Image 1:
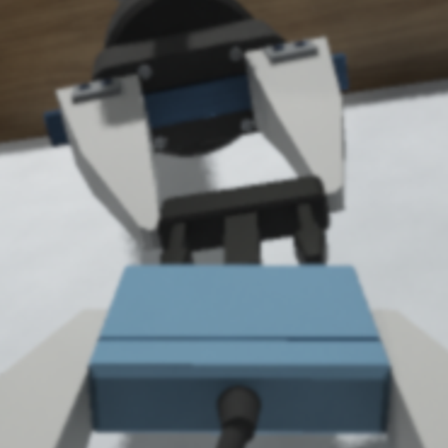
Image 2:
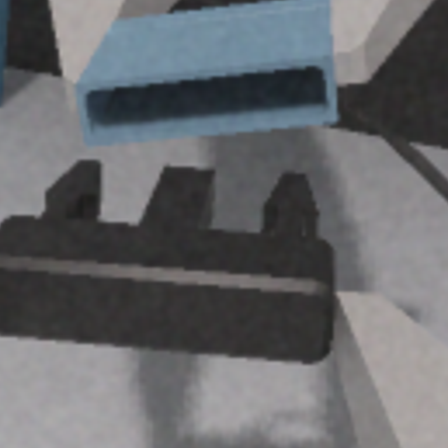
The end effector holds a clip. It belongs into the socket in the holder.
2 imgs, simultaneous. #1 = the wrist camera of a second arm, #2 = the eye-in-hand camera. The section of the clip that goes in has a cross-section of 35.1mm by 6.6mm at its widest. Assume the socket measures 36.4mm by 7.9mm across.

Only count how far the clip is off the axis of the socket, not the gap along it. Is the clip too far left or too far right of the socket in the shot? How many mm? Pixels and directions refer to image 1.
Right, 1 mm

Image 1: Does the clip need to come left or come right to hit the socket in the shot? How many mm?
Left, 1 mm

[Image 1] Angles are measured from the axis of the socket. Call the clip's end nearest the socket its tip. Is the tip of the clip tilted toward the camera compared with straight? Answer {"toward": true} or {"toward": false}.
{"toward": false}

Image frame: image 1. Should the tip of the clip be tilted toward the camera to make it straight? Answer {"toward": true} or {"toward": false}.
{"toward": true}

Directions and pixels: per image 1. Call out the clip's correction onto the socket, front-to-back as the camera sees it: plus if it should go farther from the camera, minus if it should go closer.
-5 mm

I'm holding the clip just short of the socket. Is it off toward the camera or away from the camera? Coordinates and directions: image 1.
It's off away from the camera.
